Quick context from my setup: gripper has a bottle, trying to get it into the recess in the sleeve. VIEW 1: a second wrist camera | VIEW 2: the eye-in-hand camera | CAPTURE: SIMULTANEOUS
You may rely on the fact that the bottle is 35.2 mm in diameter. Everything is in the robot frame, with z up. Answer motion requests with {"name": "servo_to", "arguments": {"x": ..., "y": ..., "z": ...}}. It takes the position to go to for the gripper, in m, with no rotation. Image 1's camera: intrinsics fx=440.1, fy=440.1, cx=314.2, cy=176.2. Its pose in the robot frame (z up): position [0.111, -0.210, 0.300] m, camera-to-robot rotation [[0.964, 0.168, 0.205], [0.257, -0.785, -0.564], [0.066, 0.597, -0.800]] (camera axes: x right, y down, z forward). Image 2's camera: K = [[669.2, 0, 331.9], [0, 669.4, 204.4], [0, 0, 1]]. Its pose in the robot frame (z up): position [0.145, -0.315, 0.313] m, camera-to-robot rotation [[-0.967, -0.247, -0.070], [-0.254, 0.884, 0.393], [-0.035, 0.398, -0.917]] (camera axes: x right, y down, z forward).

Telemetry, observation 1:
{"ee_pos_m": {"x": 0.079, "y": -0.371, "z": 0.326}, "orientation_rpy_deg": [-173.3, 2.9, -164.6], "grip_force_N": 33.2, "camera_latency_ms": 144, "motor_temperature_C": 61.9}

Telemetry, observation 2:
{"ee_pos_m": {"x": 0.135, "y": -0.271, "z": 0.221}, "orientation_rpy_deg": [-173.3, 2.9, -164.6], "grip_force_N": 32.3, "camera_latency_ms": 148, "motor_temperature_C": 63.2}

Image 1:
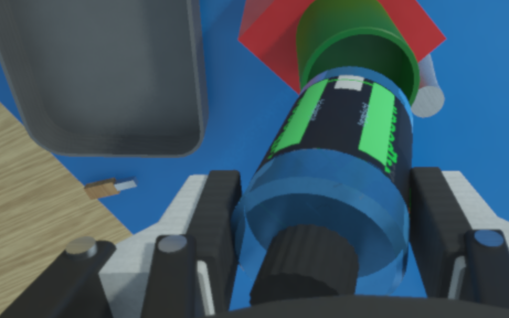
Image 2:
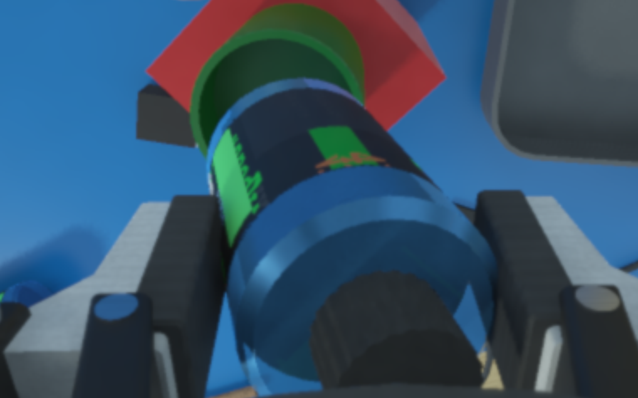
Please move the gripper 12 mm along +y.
{"name": "servo_to", "arguments": {"x": 0.135, "y": -0.259, "z": 0.221}}

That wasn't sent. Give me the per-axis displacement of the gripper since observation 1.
{"x": 0.056, "y": 0.100, "z": -0.105}
